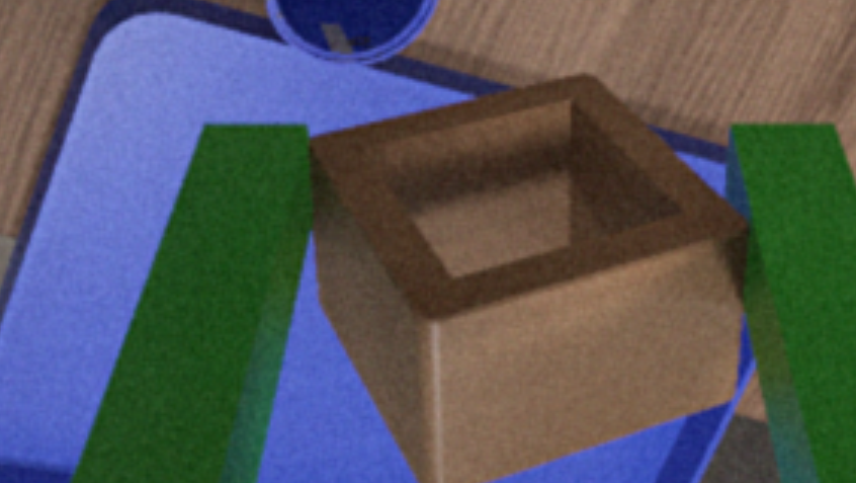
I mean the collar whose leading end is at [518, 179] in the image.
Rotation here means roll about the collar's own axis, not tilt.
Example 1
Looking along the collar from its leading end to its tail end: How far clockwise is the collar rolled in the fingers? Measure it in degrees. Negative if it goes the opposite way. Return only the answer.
-25.0
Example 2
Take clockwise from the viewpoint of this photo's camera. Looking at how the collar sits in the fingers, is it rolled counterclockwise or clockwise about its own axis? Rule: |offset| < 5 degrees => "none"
Counterclockwise
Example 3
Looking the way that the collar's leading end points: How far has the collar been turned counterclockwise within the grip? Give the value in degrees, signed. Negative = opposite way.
-25.0
